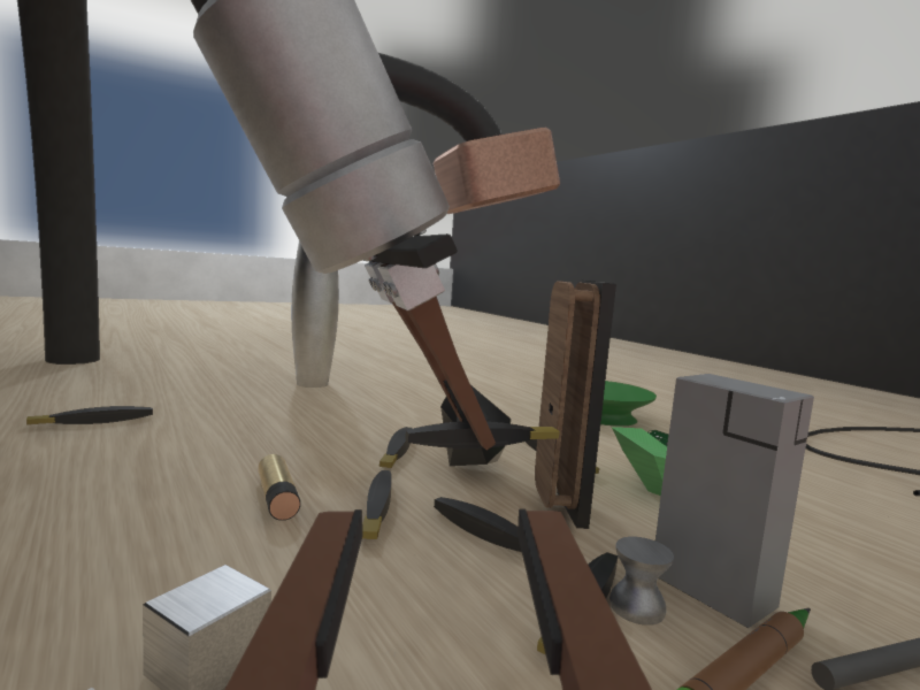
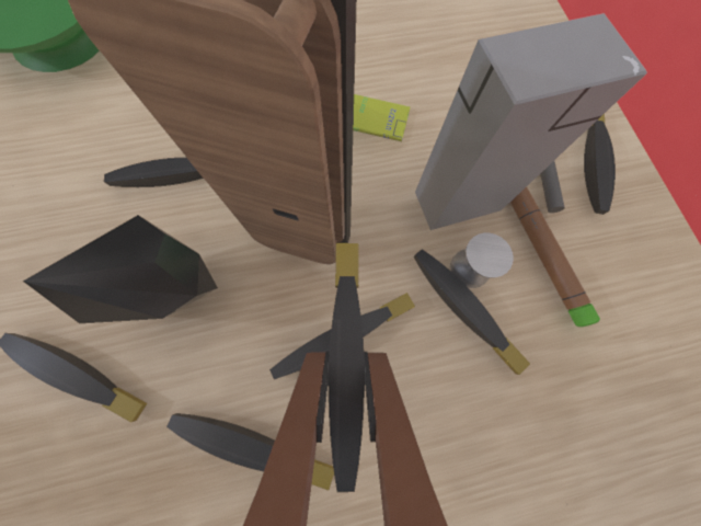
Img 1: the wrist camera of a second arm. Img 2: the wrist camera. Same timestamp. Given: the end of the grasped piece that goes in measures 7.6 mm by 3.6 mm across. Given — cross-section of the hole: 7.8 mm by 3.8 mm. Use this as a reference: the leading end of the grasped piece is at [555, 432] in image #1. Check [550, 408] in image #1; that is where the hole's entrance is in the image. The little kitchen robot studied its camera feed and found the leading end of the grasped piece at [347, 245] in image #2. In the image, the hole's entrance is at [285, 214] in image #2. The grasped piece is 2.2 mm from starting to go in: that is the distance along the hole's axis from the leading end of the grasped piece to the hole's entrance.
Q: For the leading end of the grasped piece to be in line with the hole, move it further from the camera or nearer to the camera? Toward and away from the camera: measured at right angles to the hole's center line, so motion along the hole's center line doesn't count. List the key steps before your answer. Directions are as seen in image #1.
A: Image #1: tip at [555, 432], hole at [550, 408]
Image #2: tip at [347, 245], hole at [285, 214]
Let g be the gap along the axis, d the offset away from image #1's camera, and s the offset downward in image #1
s ≈ 10.9 mm
In image #1 it looks -2.3 mm out along the axis: 0.97 g + 0.23 d = -2.3
In image #2 it looks 22.3 mm across the axis (right is positive): -0.82 d + 0.57 s = 22.3
Solving: g = 2.3 mm, d = -19.6 mm
Final answer: Further

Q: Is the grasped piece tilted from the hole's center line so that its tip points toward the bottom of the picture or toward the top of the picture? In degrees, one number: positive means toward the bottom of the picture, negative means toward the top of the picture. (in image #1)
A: -4

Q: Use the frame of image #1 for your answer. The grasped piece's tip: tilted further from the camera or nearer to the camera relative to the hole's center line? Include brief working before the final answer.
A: If it were straight, the grasped piece would be seen about 76° from end-on
It's seen about 60° from end-on
Its rear end leans 76 - 60 = 16° nearer to the camera, so its tip points further from the camera
Final answer: Further
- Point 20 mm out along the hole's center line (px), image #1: [510, 406]
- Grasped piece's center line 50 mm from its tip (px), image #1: [451, 435]
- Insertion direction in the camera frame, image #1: [1.00, 0.06, 0.06]
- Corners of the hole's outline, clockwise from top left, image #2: [272, 208], [296, 215], [297, 220], [275, 214]
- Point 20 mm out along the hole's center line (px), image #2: [262, 271]
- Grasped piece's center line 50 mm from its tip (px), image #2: [346, 408]
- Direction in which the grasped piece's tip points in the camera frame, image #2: [0.00, -0.95, 0.31]
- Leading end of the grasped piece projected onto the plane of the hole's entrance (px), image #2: [349, 239]
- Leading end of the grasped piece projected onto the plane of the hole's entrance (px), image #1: [559, 432]

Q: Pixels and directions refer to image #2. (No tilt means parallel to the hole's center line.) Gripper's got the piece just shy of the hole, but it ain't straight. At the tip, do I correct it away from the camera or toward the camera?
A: Toward

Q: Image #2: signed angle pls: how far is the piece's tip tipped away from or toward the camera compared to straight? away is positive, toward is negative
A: +5°
